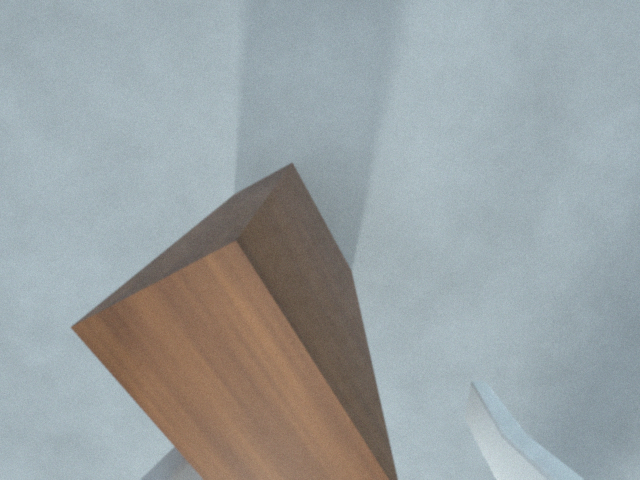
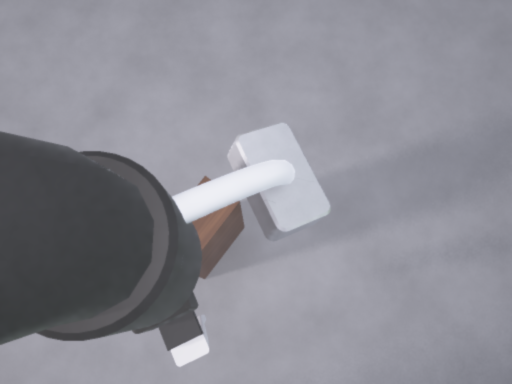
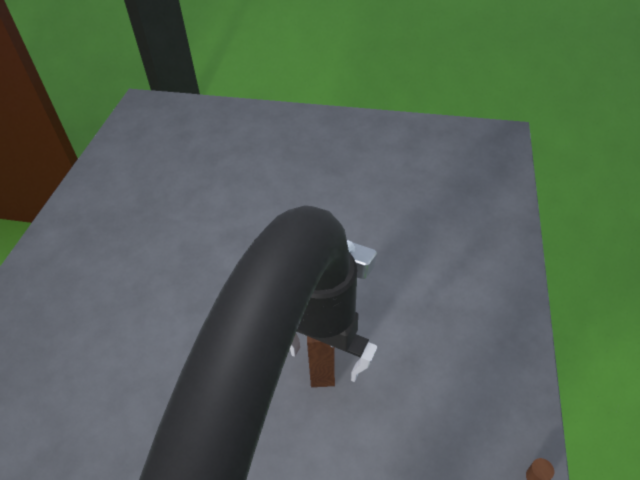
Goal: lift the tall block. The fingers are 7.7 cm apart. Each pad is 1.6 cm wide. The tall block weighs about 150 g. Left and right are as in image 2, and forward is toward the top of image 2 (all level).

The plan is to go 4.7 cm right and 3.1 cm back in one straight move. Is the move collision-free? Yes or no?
No
